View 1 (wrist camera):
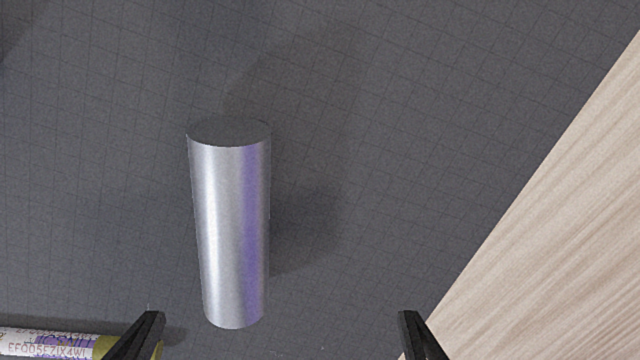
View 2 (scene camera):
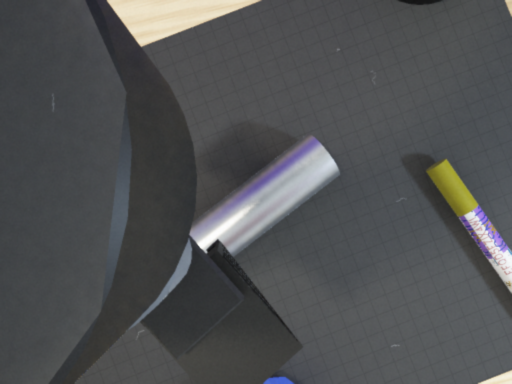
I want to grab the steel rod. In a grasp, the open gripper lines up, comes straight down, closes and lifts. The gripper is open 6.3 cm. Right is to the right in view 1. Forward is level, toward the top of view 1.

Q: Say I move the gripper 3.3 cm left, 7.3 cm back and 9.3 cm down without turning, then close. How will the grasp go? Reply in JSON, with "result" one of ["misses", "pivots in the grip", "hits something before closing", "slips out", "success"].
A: {"result": "pivots in the grip"}
